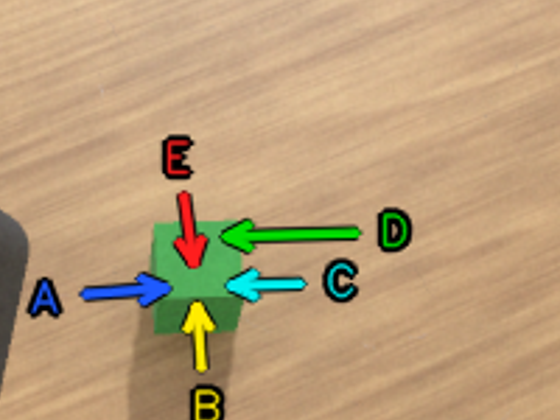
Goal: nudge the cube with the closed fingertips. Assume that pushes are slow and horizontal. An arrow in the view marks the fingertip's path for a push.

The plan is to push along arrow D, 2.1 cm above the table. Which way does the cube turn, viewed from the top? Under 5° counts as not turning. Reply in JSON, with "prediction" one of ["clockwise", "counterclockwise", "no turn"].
{"prediction": "counterclockwise"}

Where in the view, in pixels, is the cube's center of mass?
(195, 278)
